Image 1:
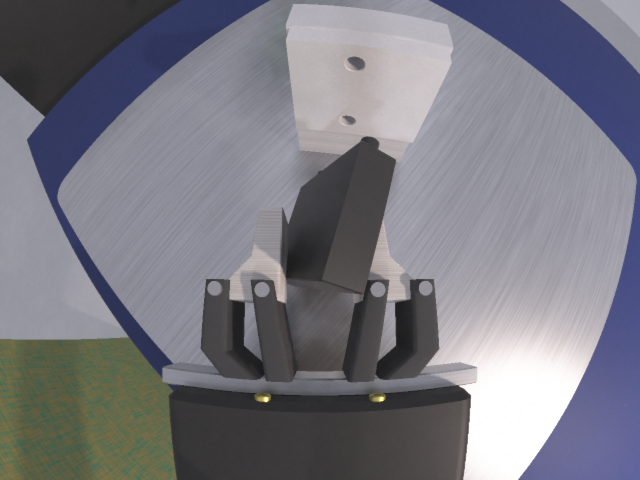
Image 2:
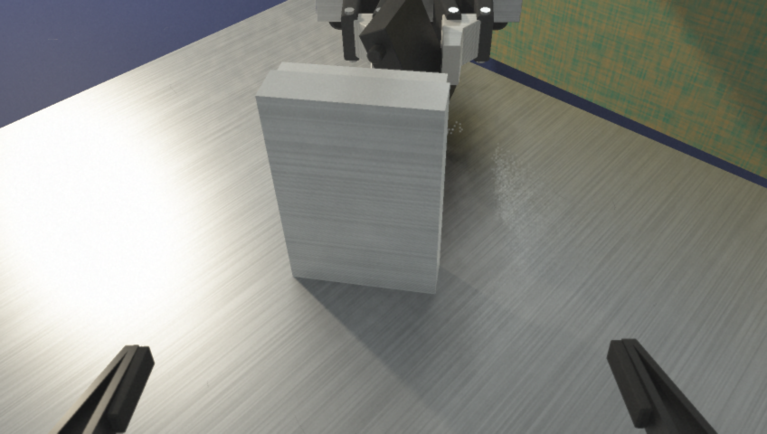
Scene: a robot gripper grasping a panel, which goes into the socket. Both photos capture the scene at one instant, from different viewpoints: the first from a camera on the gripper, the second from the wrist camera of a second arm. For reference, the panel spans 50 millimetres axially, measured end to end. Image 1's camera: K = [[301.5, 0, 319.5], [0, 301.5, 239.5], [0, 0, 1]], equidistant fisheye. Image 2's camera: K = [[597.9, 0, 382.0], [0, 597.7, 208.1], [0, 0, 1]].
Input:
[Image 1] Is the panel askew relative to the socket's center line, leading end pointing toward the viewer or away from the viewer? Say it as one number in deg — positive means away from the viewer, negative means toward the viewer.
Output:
0

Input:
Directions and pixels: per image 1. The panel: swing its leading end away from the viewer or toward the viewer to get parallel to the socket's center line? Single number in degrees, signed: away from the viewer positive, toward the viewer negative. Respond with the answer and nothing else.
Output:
0

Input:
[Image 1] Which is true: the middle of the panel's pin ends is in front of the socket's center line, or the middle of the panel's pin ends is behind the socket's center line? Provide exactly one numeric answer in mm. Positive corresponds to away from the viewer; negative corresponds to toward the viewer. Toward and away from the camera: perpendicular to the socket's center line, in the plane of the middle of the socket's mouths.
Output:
3.3

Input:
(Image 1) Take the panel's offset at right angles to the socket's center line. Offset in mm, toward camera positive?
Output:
-3.3 mm

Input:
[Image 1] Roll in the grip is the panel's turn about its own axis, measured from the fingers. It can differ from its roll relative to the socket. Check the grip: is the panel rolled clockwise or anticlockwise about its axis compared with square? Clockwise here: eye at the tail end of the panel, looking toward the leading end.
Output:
Clockwise

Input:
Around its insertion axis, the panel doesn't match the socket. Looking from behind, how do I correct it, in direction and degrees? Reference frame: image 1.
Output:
Counter-clockwise by 24°

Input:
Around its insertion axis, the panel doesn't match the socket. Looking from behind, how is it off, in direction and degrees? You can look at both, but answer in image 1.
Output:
Clockwise by 24°
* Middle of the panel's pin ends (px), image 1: (344,159)
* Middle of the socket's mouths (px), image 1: (350,95)
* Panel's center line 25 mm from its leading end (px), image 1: (327,217)
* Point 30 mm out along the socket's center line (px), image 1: (345,153)
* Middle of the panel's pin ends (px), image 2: (391,96)
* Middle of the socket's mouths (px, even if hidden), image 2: (378,132)
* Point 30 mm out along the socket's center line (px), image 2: (391,90)
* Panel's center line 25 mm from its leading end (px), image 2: (409,67)
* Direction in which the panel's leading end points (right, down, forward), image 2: [-0.34, 0.66, -0.67]
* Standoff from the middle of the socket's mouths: 30.6 mm
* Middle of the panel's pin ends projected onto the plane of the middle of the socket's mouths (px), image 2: (378,139)
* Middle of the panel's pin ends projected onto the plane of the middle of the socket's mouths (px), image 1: (350,100)

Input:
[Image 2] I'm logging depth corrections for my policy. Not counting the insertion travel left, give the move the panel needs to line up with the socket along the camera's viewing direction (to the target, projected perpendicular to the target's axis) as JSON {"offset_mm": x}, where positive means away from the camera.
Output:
{"offset_mm": -3.2}

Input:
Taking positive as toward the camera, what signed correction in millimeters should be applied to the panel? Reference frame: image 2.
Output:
+3.2 mm

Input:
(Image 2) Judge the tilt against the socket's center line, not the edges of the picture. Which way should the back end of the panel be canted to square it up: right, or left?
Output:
It should be canted left.

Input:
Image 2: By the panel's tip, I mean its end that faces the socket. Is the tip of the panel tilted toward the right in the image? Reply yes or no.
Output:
no
